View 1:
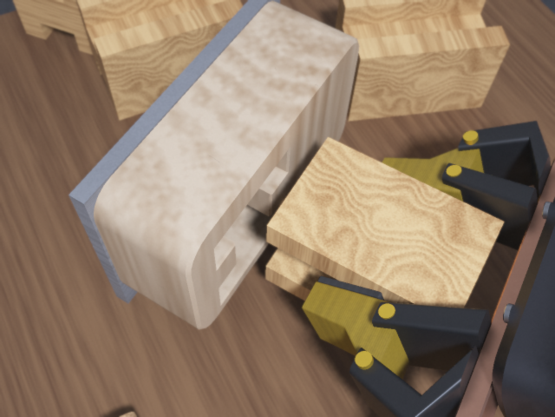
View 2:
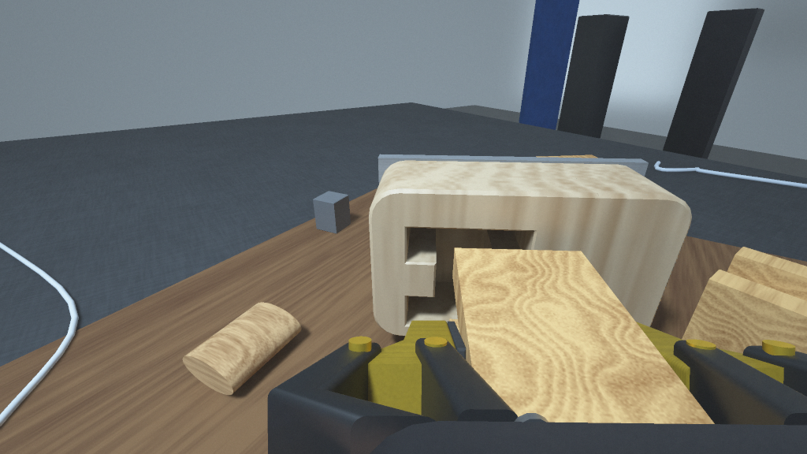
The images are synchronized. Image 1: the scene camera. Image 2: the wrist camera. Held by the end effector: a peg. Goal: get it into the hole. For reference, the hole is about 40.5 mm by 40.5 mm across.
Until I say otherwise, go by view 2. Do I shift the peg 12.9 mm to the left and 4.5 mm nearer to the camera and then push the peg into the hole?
Yes. It's already straight, so go ahead.
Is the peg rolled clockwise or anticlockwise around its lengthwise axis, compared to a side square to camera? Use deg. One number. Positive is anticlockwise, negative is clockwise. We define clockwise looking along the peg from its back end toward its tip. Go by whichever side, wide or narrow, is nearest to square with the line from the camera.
-22
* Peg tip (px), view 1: (295, 210)
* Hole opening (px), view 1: (254, 229)
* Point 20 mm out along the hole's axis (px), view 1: (307, 259)
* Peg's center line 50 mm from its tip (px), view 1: (435, 282)
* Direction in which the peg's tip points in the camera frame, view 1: [-0.86, -0.45, 0.24]
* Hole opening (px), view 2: (465, 282)
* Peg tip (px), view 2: (509, 299)
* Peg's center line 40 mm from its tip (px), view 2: (546, 411)
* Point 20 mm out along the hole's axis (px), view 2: (470, 322)
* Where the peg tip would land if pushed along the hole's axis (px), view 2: (505, 286)
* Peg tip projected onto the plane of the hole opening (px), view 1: (276, 200)
